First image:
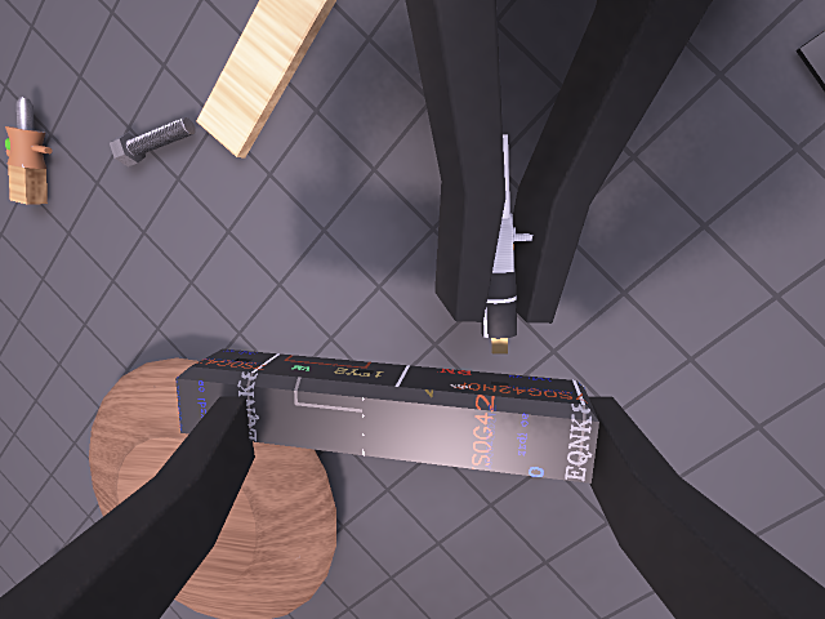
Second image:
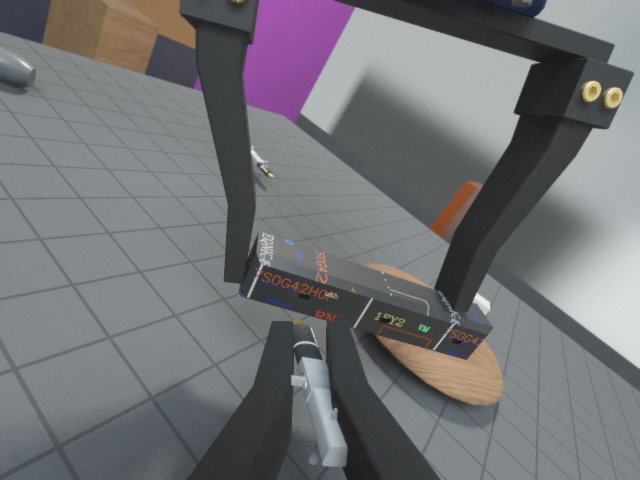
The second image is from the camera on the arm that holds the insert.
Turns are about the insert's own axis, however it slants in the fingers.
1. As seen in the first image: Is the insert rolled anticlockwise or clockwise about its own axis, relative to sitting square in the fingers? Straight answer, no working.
Clockwise

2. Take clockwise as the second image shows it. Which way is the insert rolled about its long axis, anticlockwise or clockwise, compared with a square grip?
Clockwise

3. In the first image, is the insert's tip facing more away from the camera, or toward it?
Away

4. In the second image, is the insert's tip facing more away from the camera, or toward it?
Away
